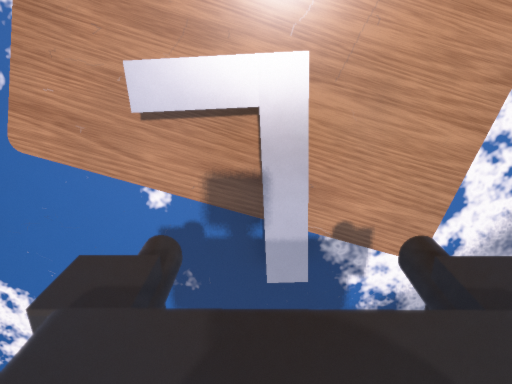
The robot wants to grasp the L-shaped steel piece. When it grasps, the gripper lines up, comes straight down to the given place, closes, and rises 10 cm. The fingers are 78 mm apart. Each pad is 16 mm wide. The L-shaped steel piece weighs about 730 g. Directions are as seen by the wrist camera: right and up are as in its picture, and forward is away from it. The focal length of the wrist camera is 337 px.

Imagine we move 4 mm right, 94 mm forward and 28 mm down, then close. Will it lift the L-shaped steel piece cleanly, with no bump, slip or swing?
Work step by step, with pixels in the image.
Open fingertips: (221, 269) and (342, 270)
Their height above the table: 10 mm
Way in: clear.
The fingers overlap it by 8 mm from their tips.
Width at the pads: 25 mm
Once gripped, the pads press on it head-on.
Weight: about 730 g
Center of mass: (256, 147), 82 mm horizontally from the middle of where it's gripped
That's more twist than the pads can resist.
Answer: No

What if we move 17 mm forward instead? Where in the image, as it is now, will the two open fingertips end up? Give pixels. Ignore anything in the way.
(191, 245) and (380, 245)

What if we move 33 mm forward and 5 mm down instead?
(198, 250) and (367, 250)
